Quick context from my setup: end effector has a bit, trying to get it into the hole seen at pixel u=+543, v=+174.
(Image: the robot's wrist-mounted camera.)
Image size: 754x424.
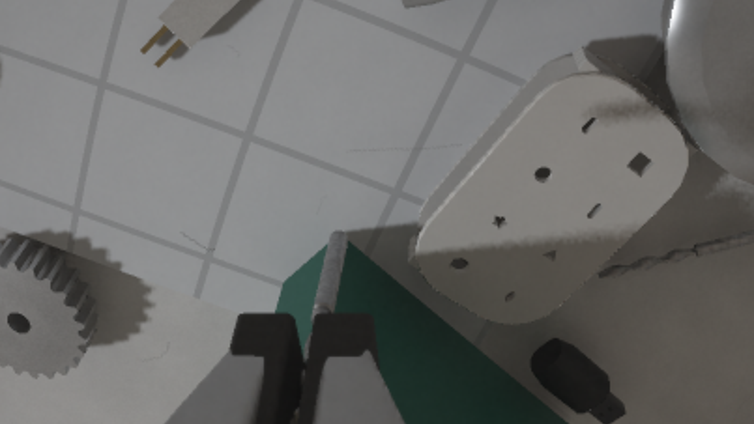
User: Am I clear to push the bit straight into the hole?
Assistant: Not yet. Move the bit 43.5 mm to the right and 7.2 mm further from the camera. Then slide it straight in.
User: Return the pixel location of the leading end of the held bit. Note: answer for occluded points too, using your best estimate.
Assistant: (339, 237)
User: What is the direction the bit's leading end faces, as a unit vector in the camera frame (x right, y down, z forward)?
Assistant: [-0.03, -0.62, 0.78]
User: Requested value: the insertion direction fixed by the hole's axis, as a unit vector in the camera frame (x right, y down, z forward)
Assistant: [-0.03, -0.62, 0.78]
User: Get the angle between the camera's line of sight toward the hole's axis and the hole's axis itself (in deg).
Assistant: 29
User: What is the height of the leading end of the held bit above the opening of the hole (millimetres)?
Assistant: 39.7
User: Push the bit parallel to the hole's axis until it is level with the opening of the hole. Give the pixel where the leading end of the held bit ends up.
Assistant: (360, 145)
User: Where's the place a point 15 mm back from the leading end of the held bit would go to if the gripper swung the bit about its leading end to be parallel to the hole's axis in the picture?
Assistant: (329, 283)
